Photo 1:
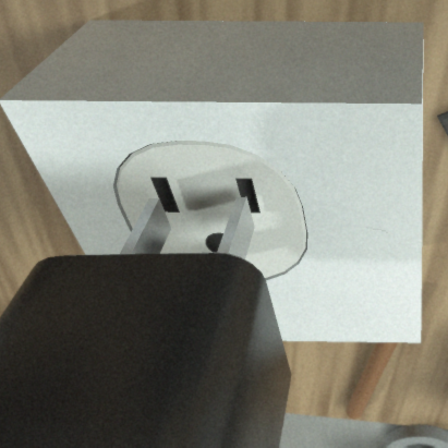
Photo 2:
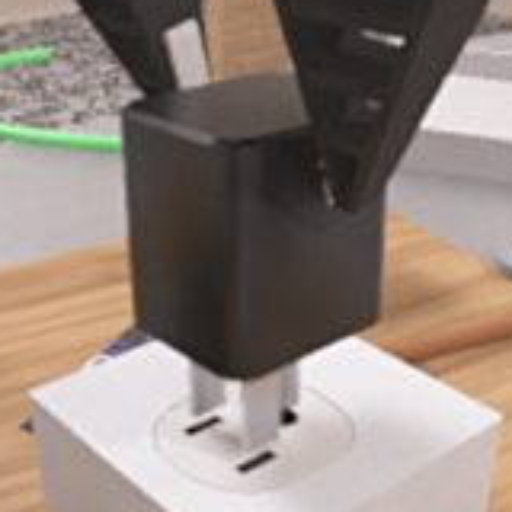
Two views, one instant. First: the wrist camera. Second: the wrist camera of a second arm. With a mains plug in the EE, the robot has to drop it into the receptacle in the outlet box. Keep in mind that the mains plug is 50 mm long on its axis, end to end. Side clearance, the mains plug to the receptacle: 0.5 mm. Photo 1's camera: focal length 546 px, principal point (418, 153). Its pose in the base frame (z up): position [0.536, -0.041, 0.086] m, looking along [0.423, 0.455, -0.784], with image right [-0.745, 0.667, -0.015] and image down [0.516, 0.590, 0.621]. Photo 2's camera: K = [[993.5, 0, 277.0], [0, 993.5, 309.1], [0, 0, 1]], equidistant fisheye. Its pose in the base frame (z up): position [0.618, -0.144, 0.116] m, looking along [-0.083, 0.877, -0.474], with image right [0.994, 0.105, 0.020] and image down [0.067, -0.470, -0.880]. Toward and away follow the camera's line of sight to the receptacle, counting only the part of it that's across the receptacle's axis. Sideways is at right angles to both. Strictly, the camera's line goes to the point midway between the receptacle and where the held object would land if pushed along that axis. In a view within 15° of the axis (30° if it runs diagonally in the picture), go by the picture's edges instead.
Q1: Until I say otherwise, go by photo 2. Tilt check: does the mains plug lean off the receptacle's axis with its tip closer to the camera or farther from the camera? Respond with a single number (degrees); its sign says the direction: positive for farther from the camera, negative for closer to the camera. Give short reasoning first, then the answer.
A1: Tip at (259, 416)
50 mm back along its center line: (255, 104)
If it were straight, that would be at (263, 107)
The difference has a component of 3.1 px farther from the camera
At about 2.1 px/mm, that's 3.1 / 2.1 = 1.5 mm
Its back end leans asin(1.5 / 50) = 2° that way, so its tip points closer to the camera
Answer: -2
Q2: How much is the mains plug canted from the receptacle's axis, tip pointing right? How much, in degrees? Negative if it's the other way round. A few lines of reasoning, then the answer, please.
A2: Tip at (259, 416)
50 mm back along its center line: (255, 104)
If it were straight, that would be at (263, 107)
The difference has a component of 8.4 px left
At about 7.39 px/mm, that's 8.4 / 7.39 = 1.1 mm
Its back end leans asin(1.1 / 50) = 1° that way, so its tip points right
Answer: +1
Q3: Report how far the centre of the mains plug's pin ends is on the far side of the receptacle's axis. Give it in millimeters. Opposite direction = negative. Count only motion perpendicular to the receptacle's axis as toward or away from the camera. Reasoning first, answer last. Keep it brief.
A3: Photo 2: tip at (259, 416), receptacle at (253, 430)
Photo 1: tip at (211, 234), receptacle at (214, 219)
Let g be the gap along the axis, d the offset away from photo 2's camera, and s the offset to the right in photo 2
s ≈ 0.8 mm
In photo 2 it looks 2.3 mm out along the axis: 0.82 g + 0.58 d = 2.3
In photo 1 it looks 0.5 mm across the axis (right is positive): 0.97 d - 0.23 s = 0.5
Solving: g = 2.3 mm, d = 0.7 mm
Answer: +0.7
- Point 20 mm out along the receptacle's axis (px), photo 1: (167, 329)
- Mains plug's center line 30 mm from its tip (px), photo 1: (139, 430)
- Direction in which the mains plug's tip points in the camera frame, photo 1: [-0.02, -0.62, 0.78]
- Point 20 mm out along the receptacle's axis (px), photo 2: (255, 320)
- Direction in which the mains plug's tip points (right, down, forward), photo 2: [0.00, 0.89, 0.45]
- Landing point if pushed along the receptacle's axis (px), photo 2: (258, 428)
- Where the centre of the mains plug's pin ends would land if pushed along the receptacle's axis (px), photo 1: (216, 224)
